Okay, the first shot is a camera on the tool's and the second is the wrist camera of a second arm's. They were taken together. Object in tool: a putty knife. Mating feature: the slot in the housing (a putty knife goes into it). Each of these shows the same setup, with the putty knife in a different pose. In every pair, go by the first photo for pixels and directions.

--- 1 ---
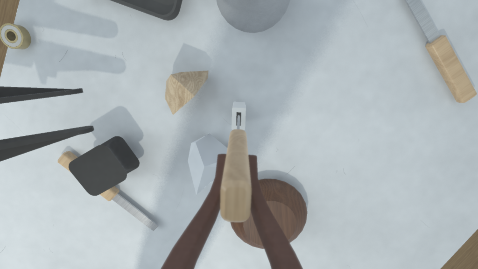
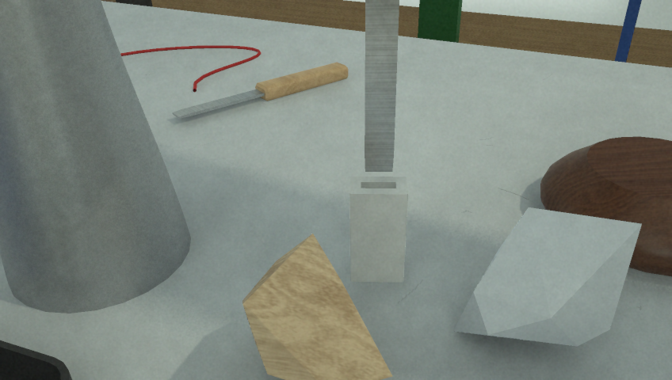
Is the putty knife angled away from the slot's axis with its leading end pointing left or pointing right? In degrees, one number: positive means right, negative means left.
0

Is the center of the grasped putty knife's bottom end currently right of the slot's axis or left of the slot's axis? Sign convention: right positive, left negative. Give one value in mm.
0.0
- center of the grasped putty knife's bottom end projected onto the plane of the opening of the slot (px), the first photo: (238, 119)
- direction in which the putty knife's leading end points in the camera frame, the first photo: [0.01, -0.26, 0.96]

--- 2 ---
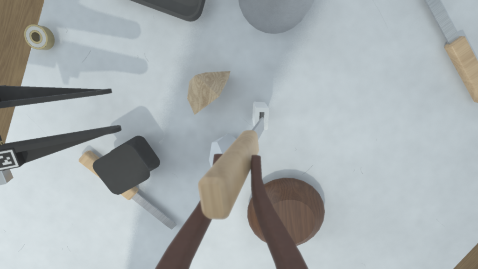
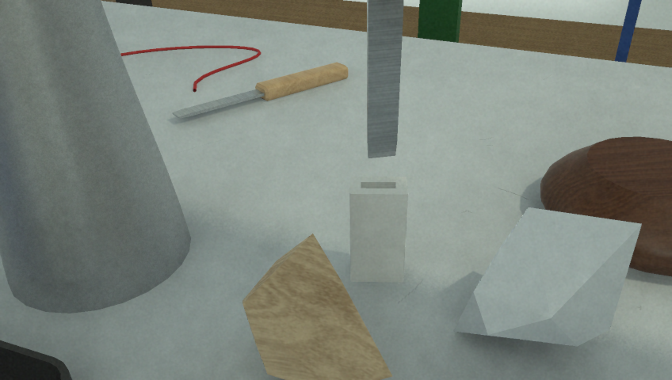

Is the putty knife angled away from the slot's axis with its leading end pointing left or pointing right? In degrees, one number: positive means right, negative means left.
13

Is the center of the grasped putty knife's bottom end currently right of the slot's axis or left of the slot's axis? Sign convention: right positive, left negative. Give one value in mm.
0.5
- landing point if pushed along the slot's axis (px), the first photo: (262, 119)
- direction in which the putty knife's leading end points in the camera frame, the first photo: [0.23, -0.24, 0.94]
